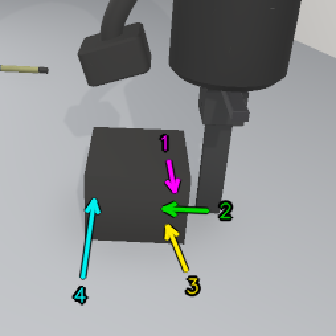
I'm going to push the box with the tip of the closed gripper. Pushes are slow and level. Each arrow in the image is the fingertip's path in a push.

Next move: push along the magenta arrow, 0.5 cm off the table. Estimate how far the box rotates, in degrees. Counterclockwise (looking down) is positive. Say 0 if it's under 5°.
-12
